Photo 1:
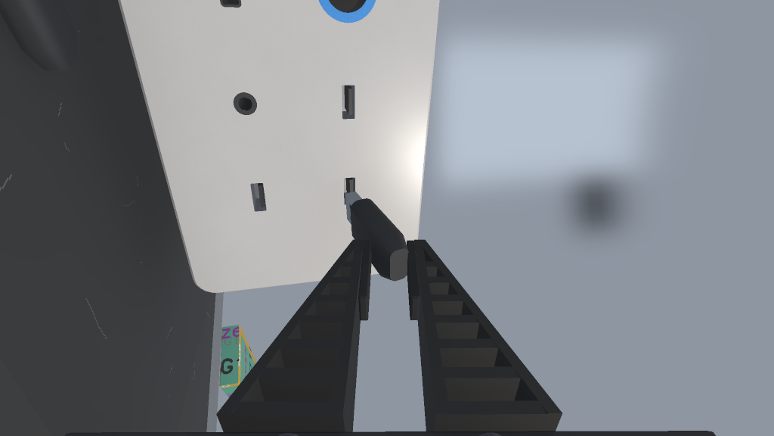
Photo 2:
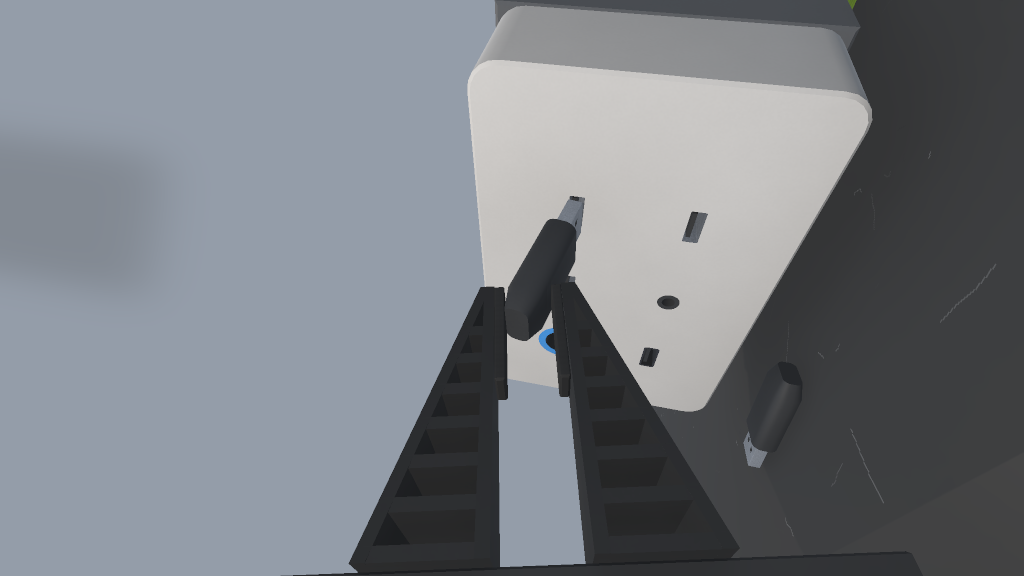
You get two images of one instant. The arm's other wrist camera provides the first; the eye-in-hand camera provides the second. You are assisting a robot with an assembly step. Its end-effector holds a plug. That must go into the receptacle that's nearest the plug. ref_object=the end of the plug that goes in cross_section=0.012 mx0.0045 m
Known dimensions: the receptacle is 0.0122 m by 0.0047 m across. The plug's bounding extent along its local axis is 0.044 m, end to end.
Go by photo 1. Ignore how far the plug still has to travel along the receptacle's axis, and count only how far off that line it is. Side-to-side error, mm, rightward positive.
-1.3 mm
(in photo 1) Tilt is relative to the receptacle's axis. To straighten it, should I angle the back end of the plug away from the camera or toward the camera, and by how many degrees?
Toward the camera, 3 degrees
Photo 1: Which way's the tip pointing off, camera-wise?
Toward the camera.
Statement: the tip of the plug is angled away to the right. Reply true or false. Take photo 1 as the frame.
false
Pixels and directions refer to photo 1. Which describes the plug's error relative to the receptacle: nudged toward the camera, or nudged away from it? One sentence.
It's nudged away from the camera.
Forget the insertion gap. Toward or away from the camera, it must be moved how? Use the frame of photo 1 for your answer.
Toward the camera
